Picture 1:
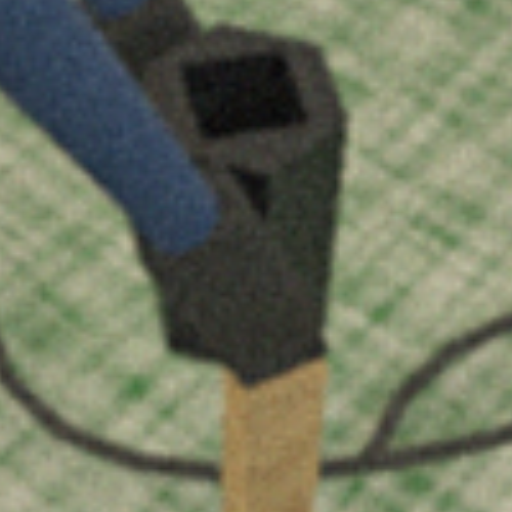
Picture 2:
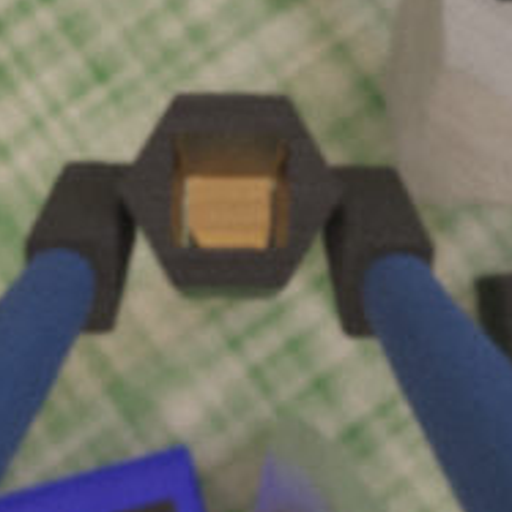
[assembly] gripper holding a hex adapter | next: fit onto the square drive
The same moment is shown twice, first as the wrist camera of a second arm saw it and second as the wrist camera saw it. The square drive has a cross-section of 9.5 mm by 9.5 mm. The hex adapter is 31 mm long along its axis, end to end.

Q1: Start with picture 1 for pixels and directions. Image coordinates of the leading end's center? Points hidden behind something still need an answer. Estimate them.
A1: [236, 303]
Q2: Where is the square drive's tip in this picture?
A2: [275, 348]
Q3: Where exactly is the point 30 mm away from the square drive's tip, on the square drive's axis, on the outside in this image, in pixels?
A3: [285, 160]
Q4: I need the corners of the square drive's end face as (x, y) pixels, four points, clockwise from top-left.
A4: [222, 322], [305, 306], [329, 374], [243, 391]
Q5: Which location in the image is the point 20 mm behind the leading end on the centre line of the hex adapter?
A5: [240, 175]
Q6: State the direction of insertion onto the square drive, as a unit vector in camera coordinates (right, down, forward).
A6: [0.00, 0.66, 0.75]
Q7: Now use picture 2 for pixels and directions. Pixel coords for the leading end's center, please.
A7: [229, 222]
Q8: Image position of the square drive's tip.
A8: [229, 191]
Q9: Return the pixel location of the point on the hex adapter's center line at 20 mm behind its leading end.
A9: [230, 202]
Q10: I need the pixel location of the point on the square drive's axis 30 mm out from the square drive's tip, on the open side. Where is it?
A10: [224, 155]
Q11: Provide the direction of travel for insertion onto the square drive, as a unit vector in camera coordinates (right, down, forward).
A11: [0.01, 0.15, 0.99]
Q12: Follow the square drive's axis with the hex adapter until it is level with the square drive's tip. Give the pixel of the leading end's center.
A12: [231, 229]
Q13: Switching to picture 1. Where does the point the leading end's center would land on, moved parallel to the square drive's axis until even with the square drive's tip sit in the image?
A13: [235, 357]
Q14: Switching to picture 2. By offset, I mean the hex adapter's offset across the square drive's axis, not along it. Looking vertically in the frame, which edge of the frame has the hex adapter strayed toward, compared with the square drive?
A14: The bottom edge
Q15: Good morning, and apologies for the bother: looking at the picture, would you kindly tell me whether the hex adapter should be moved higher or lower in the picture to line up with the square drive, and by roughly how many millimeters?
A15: Higher, by 5 mm
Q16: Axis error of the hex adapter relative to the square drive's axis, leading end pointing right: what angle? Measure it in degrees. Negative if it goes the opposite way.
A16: -1.0
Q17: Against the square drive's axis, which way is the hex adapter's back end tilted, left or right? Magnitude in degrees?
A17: 1.0 deg right
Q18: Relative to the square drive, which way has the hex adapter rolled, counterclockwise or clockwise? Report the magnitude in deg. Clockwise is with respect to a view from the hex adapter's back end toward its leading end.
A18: 1.0 deg clockwise
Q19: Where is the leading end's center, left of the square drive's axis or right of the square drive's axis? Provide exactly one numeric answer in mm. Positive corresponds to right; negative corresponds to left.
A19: 0
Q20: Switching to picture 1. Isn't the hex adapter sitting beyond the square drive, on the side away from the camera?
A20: No
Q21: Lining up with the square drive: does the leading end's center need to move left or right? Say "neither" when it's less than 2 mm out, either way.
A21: Right
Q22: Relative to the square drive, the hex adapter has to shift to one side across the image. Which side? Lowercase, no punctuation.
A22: right
